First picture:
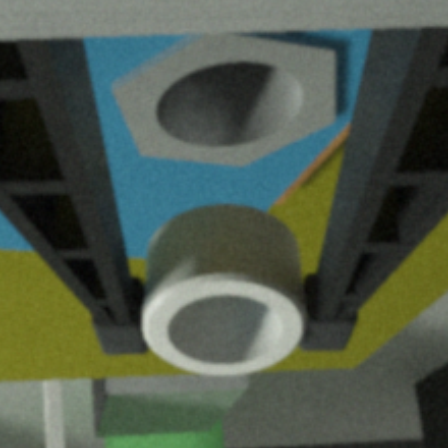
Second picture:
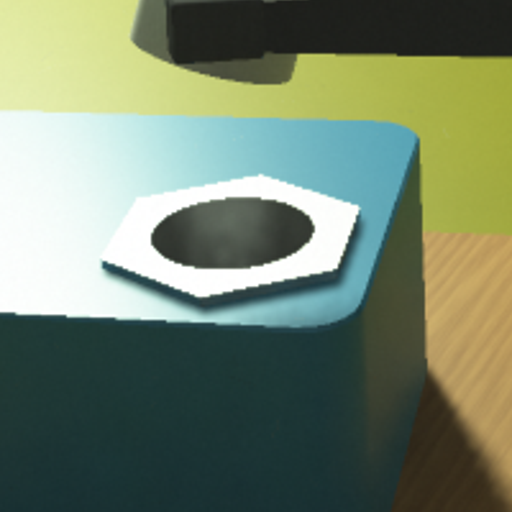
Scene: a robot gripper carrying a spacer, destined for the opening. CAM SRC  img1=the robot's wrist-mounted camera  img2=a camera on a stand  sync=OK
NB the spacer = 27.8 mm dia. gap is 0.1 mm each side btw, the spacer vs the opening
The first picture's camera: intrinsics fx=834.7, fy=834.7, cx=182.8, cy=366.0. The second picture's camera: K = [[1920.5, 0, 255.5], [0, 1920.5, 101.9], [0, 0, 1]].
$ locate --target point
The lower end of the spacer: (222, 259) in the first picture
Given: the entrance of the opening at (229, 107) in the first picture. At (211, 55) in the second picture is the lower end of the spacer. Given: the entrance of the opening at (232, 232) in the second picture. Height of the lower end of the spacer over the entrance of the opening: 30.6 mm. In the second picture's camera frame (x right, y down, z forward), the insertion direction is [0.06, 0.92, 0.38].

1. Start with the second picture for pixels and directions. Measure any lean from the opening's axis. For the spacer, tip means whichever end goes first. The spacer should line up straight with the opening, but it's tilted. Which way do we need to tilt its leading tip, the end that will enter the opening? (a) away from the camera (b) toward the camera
a
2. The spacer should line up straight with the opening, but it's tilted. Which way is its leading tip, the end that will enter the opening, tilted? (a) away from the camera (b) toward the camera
b
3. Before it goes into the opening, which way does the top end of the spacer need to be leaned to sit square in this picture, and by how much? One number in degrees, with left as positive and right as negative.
18°
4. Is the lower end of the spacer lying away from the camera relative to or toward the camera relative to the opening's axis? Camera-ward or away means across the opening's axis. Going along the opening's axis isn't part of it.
away
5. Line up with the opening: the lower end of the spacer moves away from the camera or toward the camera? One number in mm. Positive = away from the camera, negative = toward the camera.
-4
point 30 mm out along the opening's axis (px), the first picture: (246, 252)
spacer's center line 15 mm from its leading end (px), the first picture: (224, 325)
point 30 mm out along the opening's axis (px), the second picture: (220, 67)
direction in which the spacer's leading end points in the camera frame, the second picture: [-0.25, 0.94, 0.24]
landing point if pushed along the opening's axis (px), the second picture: (223, 222)
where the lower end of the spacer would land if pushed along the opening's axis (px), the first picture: (206, 112)
